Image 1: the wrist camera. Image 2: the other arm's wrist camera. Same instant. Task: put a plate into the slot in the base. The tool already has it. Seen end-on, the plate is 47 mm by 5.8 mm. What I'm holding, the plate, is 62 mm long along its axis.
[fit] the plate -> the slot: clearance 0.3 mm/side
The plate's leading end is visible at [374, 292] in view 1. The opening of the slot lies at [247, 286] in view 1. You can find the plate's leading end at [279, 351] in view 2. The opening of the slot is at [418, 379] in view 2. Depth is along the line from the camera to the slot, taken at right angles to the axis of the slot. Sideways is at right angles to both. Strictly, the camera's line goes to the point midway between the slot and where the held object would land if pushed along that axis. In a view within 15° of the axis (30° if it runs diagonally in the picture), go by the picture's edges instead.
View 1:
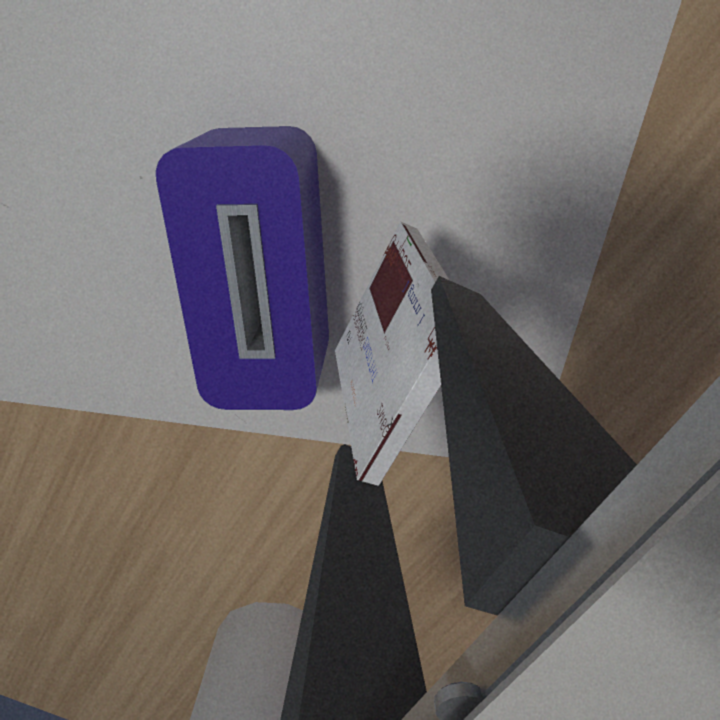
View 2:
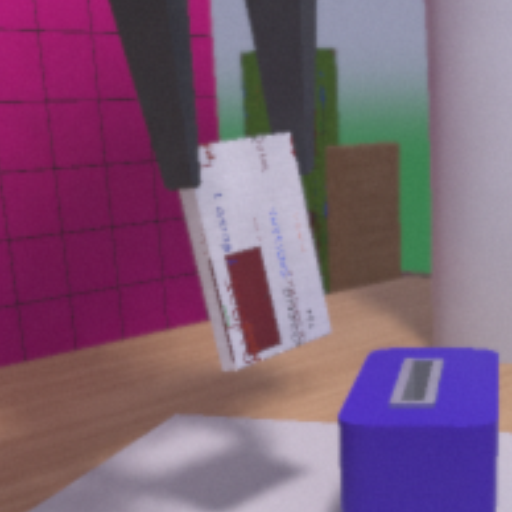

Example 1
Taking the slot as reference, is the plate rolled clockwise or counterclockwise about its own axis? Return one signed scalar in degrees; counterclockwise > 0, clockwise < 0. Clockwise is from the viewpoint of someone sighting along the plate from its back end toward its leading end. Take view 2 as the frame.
-27.3

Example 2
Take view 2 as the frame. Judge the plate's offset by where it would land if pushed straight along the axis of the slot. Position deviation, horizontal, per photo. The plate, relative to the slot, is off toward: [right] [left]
Left

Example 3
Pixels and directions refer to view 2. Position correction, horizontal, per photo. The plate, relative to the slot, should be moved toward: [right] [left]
Right

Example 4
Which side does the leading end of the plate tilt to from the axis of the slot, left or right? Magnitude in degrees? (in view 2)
10.1° right

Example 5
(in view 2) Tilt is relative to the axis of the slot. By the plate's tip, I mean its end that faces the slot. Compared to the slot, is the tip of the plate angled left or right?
Right.

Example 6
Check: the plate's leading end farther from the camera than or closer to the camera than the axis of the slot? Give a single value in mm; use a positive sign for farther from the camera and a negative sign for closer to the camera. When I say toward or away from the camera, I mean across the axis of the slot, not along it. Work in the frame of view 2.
5

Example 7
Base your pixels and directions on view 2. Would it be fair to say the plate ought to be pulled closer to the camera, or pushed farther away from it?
pulled

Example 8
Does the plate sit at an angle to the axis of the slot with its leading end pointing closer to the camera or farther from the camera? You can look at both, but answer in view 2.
closer

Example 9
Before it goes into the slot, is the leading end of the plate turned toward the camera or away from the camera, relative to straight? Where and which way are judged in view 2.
toward
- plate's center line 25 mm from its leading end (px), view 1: [387, 330]
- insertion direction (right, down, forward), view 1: [0.06, -0.48, 0.87]
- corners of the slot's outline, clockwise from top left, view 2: [413, 361], [433, 361], [423, 400], [401, 400]
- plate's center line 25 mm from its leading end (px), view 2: [261, 269]
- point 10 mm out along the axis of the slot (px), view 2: [418, 346]
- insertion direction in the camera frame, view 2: [0.02, 0.93, 0.37]
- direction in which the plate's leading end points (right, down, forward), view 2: [0.20, 0.94, 0.29]
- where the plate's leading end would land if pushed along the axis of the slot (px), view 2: [281, 379]
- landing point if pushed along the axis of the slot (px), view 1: [375, 282]

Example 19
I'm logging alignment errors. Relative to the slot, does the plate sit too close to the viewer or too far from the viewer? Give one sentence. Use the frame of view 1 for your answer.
It sits too close to the viewer.

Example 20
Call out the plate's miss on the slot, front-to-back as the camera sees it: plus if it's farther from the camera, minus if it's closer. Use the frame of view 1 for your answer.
-18 mm
